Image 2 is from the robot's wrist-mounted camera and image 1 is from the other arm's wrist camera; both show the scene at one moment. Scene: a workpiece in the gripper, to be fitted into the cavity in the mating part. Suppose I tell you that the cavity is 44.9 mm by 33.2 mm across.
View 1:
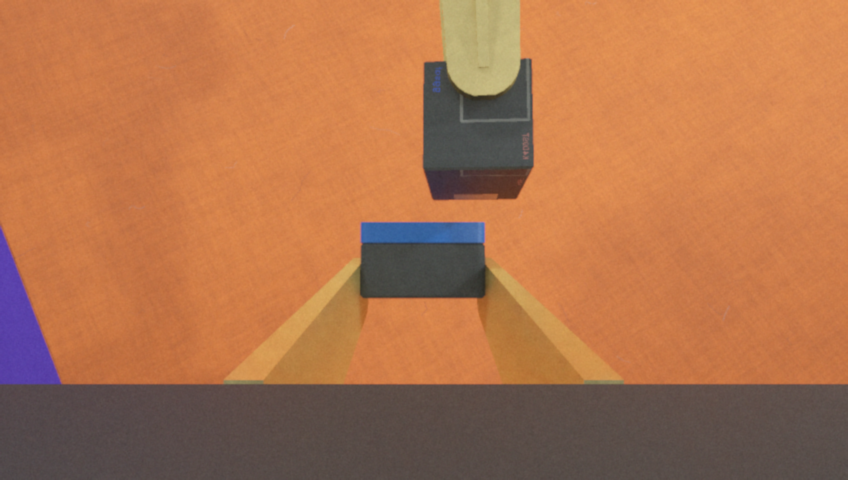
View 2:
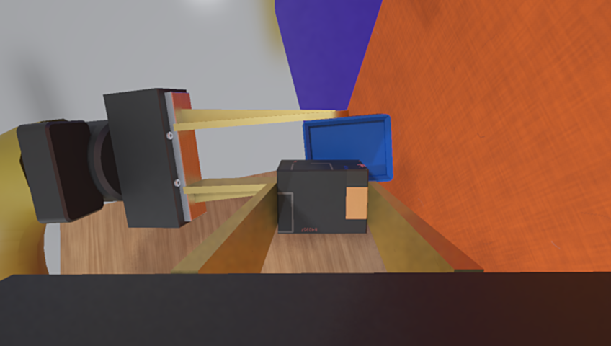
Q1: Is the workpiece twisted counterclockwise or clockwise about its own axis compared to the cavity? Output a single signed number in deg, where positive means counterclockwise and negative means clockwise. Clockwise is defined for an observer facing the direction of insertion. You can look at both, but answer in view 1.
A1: -5
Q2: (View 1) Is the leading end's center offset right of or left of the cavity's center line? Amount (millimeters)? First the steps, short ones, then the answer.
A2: Leading end at (475, 186), cavity at (422, 228)
Gap along the axis ≈ 12.4 mm
Pushed straight in, it lands at (476, 224)
Its miss has a component of 53.3 px right
Scale that way ≈ 2.87 px/mm
Offset = 53.3 / 2.87 = 18.6 mm
Final answer: right, 18.6 mm
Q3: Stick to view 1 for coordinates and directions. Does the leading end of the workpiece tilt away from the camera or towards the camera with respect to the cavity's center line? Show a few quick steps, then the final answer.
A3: Leading end at (475, 186)
20 mm back along its center line: (475, 128)
If it were straight, that would be at (475, 127)
The difference has a component of 1.1 px away from the camera
At about 0.89 px/mm, that's 1.1 / 0.89 = 1.2 mm
Its rear end leans asin(1.2 / 20) = 3° that way, so its leading end points towards the camera
Final answer: towards
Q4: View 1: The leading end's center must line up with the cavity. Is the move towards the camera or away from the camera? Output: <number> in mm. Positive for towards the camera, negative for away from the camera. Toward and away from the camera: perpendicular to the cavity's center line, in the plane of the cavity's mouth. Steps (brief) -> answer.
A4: Leading end at (475, 186), cavity at (422, 228)
Gap along the axis ≈ 12.4 mm
Pushed straight in, it lands at (476, 224)
Its miss has a component of 4.3 px towards the camera
Scale that way ≈ 0.26 px/mm
Offset = 4.3 / 0.26 = 16.5 mm
Final answer: -16.5
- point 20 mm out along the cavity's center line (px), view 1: (422, 174)
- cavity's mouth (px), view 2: (348, 151)
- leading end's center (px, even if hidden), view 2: (319, 187)
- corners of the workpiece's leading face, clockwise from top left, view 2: (282, 160), (357, 160), (356, 212), (283, 212)
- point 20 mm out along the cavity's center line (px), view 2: (349, 155)
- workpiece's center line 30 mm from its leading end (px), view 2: (322, 200)
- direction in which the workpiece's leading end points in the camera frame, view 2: [0.01, -0.19, 0.98]
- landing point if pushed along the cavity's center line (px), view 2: (320, 182)
